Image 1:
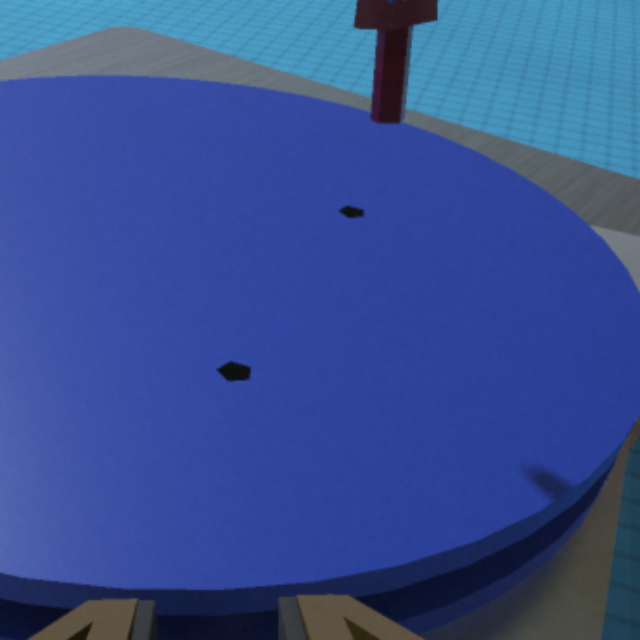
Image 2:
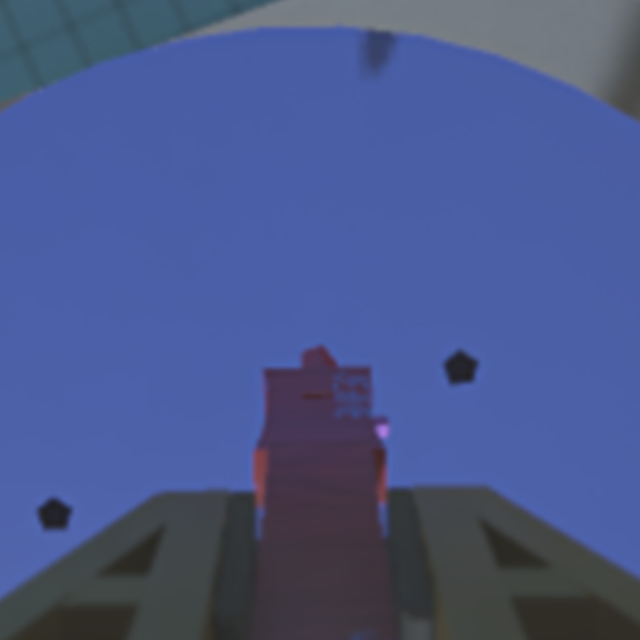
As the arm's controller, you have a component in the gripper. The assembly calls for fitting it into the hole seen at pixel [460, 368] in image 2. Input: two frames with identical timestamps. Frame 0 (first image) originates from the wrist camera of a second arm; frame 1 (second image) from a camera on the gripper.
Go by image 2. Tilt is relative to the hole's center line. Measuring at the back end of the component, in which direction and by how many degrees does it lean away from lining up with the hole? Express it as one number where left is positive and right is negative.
+3°
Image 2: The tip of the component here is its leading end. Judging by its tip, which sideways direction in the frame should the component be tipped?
Left
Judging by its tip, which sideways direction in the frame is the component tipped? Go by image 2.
Right
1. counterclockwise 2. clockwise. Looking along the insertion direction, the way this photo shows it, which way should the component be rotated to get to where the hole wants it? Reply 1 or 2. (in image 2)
1
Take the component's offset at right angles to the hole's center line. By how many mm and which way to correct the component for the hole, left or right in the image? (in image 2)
19.9 mm right
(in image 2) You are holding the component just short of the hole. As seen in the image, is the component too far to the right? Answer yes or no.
No
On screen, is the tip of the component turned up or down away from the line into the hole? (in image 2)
up
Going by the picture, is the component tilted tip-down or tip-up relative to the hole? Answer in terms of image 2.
tip-up
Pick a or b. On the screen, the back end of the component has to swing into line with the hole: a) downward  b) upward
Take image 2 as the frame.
b
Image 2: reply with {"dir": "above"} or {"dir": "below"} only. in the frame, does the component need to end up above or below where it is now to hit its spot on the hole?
{"dir": "below"}
